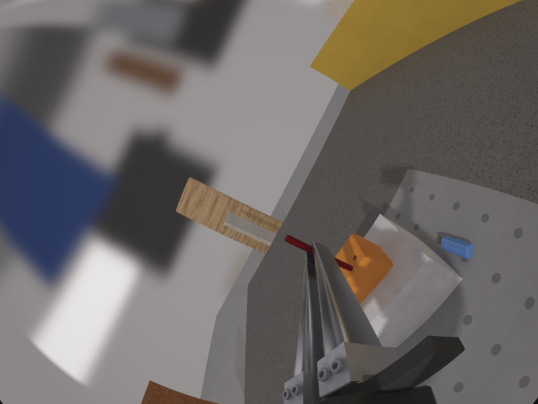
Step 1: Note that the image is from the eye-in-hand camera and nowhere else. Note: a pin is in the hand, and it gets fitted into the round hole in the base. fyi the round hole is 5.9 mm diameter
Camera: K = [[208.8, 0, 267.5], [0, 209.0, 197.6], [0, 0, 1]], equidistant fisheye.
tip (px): (350,268)
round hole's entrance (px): (355,257)
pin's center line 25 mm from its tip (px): (332,259)
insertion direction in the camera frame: [0.89, 0.44, 0.14]
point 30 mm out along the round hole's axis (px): (331,247)
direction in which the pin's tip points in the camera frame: [0.84, 0.47, 0.28]
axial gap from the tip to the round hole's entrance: 11.0 mm
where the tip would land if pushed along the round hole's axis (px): (359,271)
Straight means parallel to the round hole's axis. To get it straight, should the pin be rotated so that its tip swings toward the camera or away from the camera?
Toward the camera
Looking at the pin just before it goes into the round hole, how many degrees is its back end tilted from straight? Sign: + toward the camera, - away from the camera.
+9°
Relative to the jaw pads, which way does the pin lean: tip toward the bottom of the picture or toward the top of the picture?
down
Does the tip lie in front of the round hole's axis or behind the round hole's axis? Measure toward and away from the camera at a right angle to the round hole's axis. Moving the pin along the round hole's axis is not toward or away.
in front
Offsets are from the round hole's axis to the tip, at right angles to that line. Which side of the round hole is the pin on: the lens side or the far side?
the lens side
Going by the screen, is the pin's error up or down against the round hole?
The error is down on the screen.
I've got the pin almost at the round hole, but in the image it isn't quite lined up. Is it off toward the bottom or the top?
bottom
